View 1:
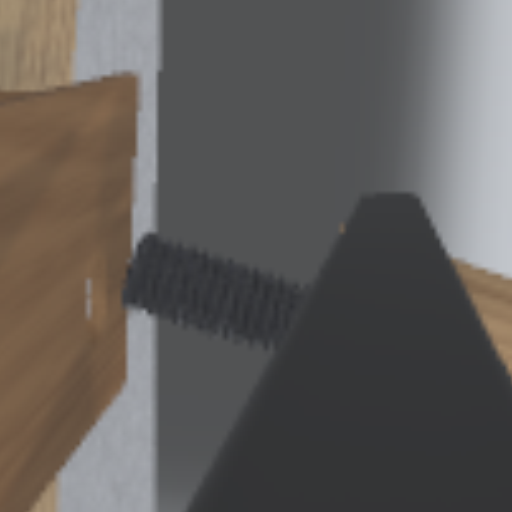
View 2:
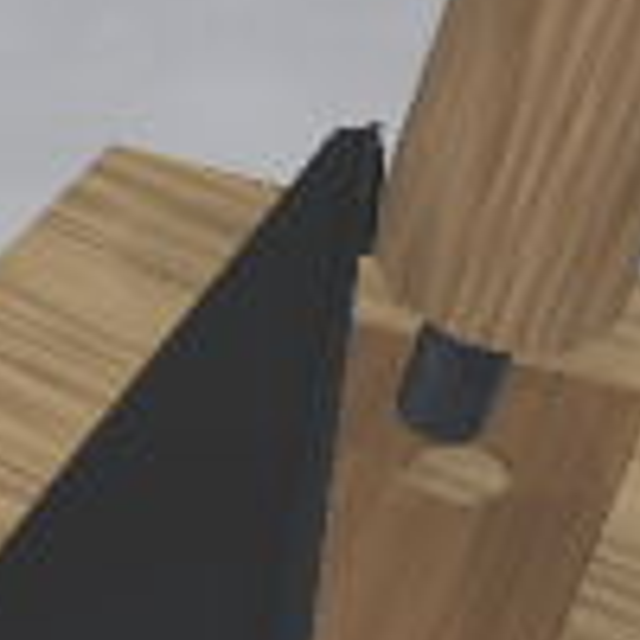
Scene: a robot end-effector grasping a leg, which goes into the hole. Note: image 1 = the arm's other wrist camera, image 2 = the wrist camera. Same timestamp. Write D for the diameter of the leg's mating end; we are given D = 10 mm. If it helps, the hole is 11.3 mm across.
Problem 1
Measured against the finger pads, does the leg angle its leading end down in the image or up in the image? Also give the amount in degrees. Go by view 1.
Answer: Up, 17 degrees

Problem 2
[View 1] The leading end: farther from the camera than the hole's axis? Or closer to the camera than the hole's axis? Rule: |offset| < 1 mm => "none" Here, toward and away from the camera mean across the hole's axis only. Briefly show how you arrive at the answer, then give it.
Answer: View 1: leading end at (134, 269), hole at (97, 299)
View 2: leading end at (439, 412), hole at (458, 466)
Let g be the gap along the axis, d the offset away from view 1's camera, and s the offset downward in view 1
s ≈ -4.0 mm
In view 1 it looks 4.1 mm out along the axis: 0.98 g + 0.21 d = 4.1
In view 2 it looks -2.5 mm across the axis (right is positive): 0.45 d + 0.89 s = -2.5
Solving: g = 3.7 mm, d = 2.4 mm
Final answer: Farther

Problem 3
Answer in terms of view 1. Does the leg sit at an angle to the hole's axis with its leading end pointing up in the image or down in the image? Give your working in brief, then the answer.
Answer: Leading end at (134, 269)
10 mm back along its center line: (213, 295)
If it were straight, that would be at (217, 276)
The difference has a component of 19.1 px down in the image
At about 8.42 px/mm, that's 19.1 / 8.42 = 2.3 mm
Its rear end leans asin(2.3 / 10) = 13° that way, so its leading end points up in the image
Final answer: Up
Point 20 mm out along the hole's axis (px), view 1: (264, 314)
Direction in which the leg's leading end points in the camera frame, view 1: [-0.95, -0.30, 0.01]
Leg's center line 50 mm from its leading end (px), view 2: (586, 29)
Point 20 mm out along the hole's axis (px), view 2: (471, 313)
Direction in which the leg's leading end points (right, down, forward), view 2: [-0.29, 0.81, 0.51]
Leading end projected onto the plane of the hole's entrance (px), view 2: (437, 439)
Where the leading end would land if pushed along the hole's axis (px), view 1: (104, 266)
